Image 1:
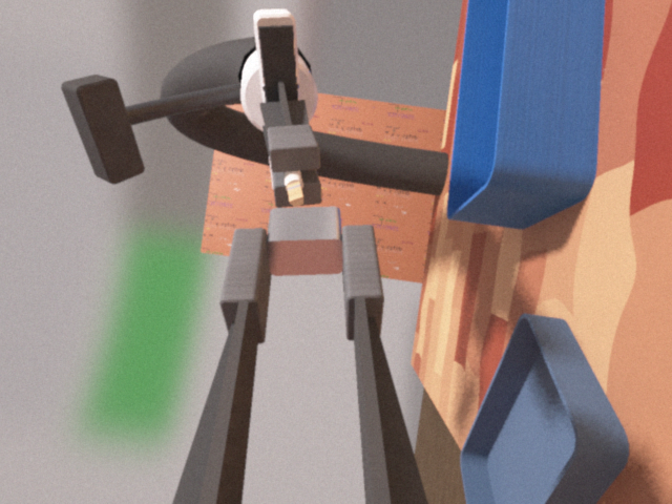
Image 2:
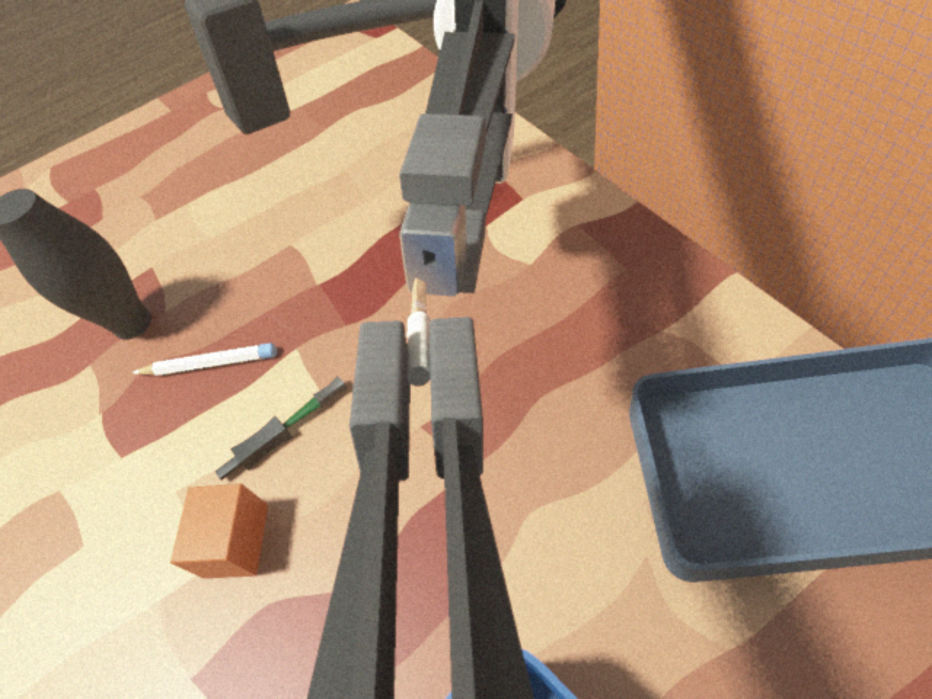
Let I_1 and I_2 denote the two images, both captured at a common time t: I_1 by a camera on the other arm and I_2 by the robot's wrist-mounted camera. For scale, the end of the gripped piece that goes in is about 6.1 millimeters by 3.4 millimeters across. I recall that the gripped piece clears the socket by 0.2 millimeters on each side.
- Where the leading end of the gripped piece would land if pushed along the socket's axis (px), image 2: [427, 257]
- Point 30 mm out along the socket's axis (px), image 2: [410, 330]
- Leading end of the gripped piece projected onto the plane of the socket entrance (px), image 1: [296, 222]
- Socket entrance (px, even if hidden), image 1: [297, 224]
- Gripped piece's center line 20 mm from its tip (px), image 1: [294, 183]
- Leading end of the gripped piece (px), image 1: [297, 202]

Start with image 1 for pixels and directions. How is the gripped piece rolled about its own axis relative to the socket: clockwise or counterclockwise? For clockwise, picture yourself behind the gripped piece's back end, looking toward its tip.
Clockwise
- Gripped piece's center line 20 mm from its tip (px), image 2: [419, 331]
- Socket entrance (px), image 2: [429, 258]

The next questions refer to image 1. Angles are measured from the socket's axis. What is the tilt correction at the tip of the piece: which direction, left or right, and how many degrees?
Left, 6°

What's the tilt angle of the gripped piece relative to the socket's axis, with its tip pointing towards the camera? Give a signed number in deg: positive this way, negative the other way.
12

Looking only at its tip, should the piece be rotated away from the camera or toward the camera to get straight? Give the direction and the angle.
Away from the camera, 12°
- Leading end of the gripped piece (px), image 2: [419, 286]

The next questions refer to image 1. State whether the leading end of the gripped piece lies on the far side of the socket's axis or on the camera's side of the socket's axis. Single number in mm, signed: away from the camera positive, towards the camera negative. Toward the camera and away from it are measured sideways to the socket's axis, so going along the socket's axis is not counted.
-0.7
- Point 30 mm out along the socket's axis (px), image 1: [299, 180]
